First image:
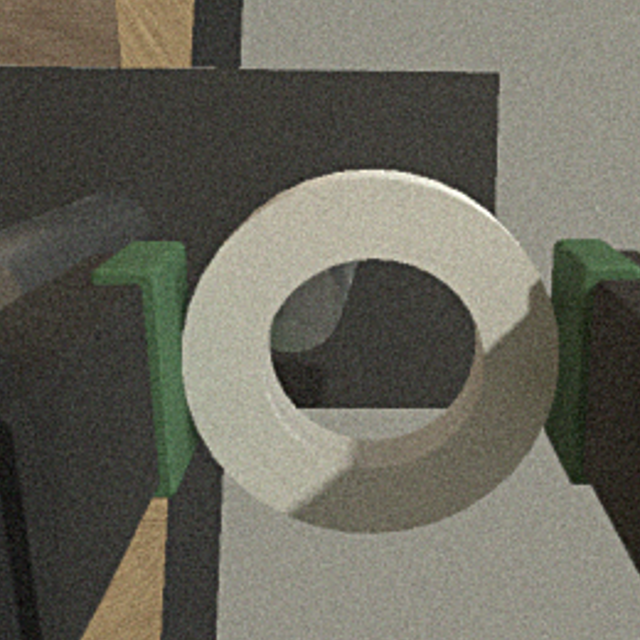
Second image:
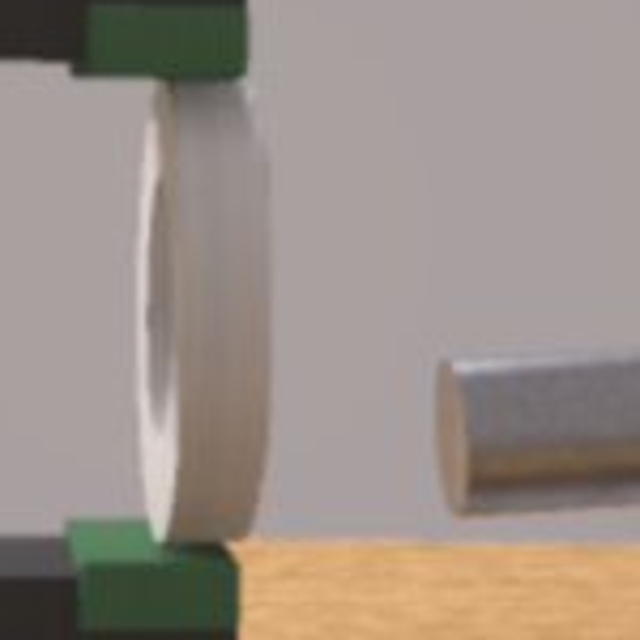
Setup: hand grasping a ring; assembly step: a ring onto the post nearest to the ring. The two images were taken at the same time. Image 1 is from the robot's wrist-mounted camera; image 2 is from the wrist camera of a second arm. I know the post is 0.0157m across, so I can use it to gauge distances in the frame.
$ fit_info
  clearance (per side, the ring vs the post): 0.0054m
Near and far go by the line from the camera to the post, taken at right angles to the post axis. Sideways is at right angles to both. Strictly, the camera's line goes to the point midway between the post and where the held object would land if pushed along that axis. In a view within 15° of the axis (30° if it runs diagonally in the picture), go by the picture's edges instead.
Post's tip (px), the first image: (289, 302)
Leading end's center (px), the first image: (373, 345)
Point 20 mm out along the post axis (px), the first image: (266, 344)
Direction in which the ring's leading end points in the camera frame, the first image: [-0.09, -0.29, 0.95]
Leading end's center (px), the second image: (242, 310)
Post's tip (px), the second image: (450, 437)
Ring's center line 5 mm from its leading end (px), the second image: (191, 310)
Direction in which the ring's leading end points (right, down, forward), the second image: [0.99, 0.01, 0.10]
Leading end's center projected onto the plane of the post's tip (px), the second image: (444, 298)
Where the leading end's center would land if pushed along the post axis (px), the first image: (380, 303)
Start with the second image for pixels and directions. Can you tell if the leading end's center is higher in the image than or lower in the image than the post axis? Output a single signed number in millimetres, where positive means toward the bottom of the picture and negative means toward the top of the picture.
-14
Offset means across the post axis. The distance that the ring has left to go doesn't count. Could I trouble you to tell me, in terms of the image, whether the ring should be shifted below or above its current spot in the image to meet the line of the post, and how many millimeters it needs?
Below, 14 mm
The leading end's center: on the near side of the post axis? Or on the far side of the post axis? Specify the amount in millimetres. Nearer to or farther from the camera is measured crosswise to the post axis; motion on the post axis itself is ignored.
2 mm to the near side
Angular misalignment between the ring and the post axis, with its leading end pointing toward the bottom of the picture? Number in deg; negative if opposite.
3.6
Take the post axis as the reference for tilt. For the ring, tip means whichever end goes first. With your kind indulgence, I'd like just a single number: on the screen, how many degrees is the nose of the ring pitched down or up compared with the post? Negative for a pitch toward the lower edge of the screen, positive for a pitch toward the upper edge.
-3.6°
